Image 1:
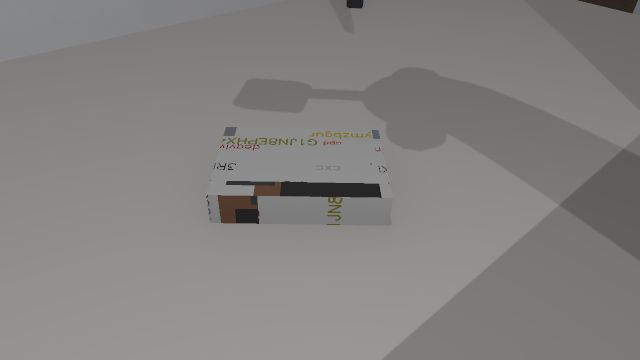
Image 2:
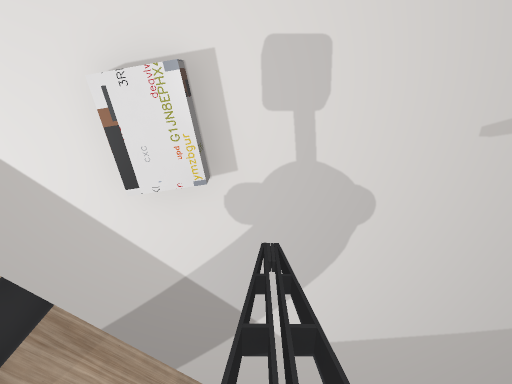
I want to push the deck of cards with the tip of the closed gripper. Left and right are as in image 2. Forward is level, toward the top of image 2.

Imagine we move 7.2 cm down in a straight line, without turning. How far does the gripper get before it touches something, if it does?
All the way
